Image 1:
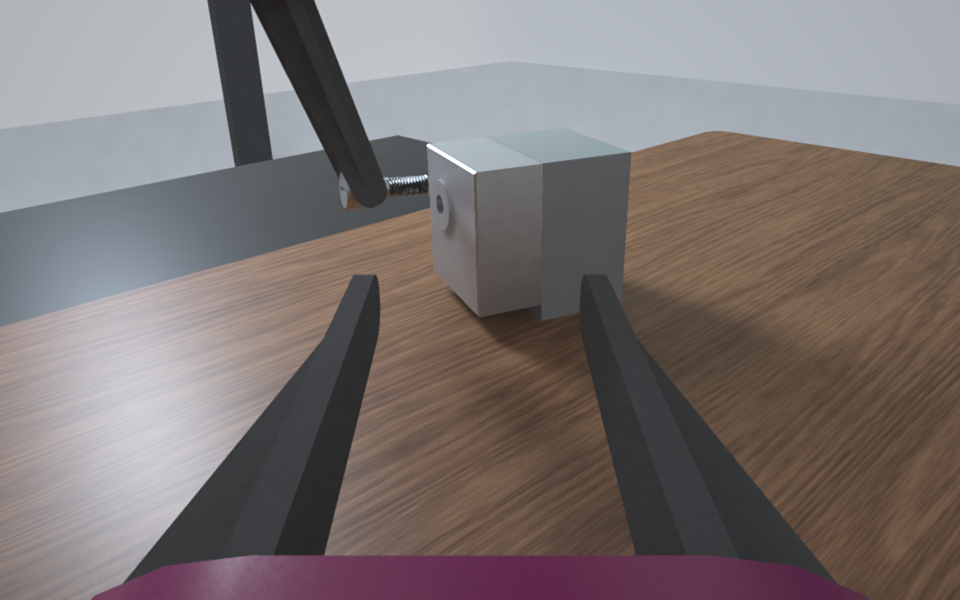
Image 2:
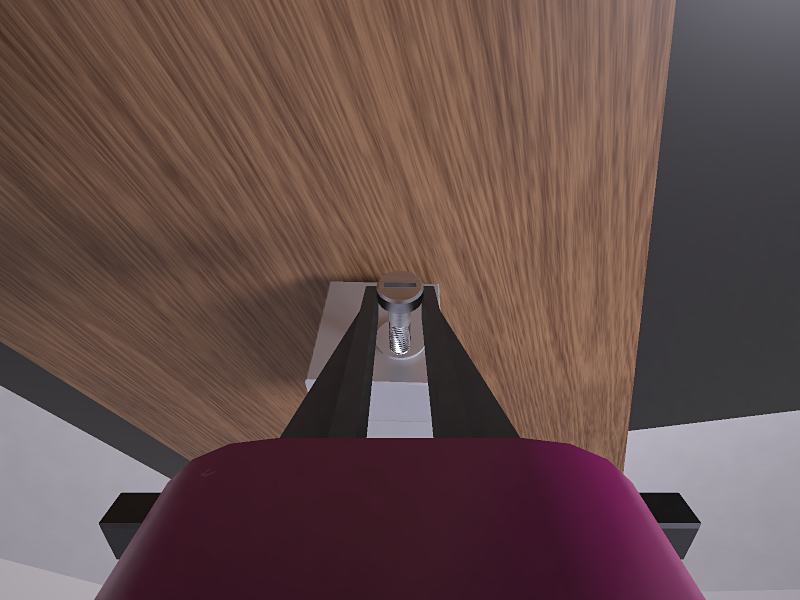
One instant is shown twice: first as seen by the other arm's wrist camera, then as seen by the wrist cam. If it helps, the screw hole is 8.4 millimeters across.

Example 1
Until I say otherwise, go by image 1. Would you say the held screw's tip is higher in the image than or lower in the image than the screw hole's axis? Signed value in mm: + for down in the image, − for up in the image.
-9
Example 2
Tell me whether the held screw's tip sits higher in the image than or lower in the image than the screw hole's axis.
higher
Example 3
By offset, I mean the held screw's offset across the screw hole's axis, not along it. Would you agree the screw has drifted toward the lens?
Yes
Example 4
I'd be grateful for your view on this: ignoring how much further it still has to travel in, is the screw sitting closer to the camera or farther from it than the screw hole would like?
closer
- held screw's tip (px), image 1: (426, 184)
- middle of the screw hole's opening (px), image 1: (439, 204)
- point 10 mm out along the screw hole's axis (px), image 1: (416, 208)
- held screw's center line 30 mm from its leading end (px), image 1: (353, 189)
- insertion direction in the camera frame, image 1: [0.92, -0.18, 0.34]
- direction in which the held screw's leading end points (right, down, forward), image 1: [0.92, -0.12, 0.36]
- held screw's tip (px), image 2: (399, 346)
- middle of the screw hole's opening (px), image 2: (400, 337)
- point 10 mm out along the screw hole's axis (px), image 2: (400, 320)
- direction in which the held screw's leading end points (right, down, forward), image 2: [0.00, 0.68, 0.74]
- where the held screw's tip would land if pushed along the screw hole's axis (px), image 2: (399, 355)
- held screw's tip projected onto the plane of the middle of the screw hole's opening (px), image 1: (438, 183)
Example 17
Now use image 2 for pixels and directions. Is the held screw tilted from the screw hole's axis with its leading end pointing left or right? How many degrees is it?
0°
